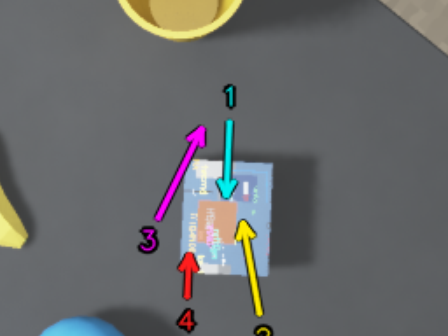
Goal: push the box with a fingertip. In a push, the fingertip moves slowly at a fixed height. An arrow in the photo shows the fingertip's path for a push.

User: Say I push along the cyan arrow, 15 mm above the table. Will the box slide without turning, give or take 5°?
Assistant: Yes.
